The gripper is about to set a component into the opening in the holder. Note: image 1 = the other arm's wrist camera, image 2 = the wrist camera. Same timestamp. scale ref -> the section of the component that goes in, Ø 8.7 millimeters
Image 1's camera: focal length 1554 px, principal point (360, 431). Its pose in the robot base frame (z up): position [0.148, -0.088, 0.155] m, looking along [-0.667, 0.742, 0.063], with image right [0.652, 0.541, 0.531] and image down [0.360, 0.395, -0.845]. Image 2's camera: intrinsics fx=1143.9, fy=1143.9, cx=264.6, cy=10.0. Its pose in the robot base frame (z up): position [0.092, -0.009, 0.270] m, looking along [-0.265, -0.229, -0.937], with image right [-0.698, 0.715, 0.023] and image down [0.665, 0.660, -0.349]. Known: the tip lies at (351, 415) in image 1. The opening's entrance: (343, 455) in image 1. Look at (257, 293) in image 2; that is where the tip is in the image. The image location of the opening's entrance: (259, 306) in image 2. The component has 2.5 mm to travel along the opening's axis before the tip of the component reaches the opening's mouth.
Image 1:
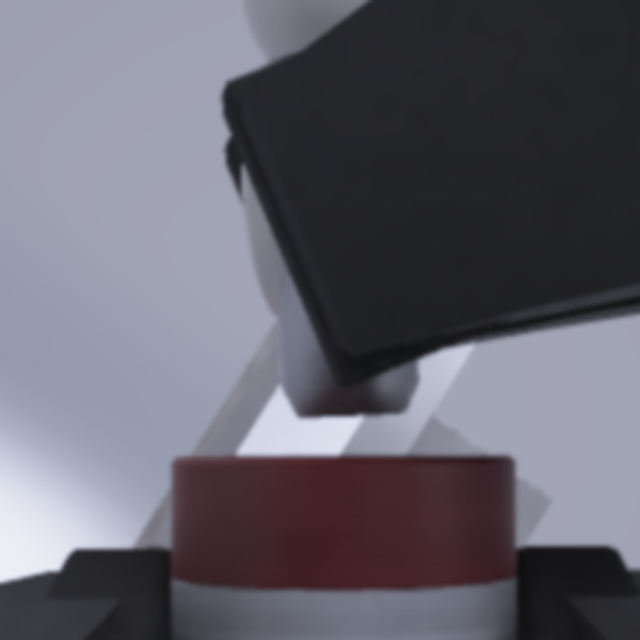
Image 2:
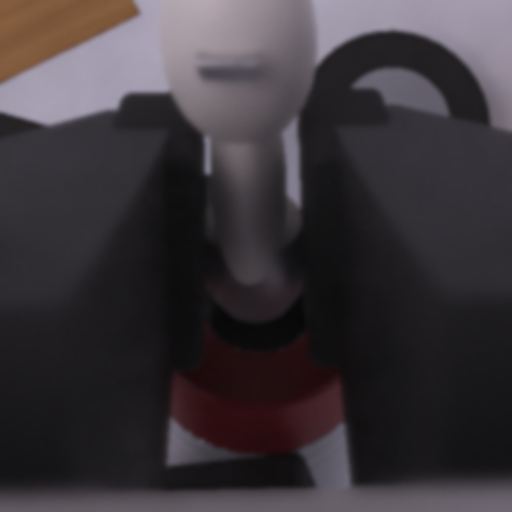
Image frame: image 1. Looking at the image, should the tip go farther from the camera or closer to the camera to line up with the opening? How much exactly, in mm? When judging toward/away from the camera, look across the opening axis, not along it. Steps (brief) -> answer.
Image 1: tip at (351, 415), opening at (343, 455)
Image 2: tip at (257, 293), opening at (259, 306)
Let g be the gap along the axis, d the offset away from image 1's camera, and s the offset to the right in image 1
s ≈ 0.5 mm
In image 1 it looks 2.5 mm out along the axis: 1.0 g = 2.5
In image 2 it looks -0.2 mm across the axis (right is positive): 1.0 d - 0.06 s = -0.2
Solving: g = 2.5 mm, d = -0.2 mm
=> 0.2 mm farther
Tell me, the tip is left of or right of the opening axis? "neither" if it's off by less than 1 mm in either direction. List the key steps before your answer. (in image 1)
Tip at (351, 415), opening at (343, 455)
Gap along the axis ≈ 2.5 mm
Pushed straight in, it lands at (351, 455)
Its miss has a component of 8.0 px right
Scale that way ≈ 15.99 px/mm
Offset = 8.0 / 15.99 = 0.5 mm
=> neither
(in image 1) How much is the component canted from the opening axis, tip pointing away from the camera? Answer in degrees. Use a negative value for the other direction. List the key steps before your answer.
If it were straight, the component would be seen about 91° from end-on
It's seen about 88° from end-on
Its tail end leans 91 - 88 = 3° closer to the camera, so its tip points farther from the camera
=> 3
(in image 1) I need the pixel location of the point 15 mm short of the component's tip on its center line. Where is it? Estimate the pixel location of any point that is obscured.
(340, 174)
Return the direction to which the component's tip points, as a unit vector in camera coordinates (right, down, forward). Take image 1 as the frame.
[0.04, 1.00, 0.04]
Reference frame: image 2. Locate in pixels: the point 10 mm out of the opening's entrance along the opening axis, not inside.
(258, 234)
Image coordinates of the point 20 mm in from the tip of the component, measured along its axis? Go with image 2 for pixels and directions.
(245, 128)
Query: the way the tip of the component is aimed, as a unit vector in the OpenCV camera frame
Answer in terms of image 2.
[0.05, 0.82, 0.57]
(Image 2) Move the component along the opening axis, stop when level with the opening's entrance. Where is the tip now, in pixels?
(257, 310)
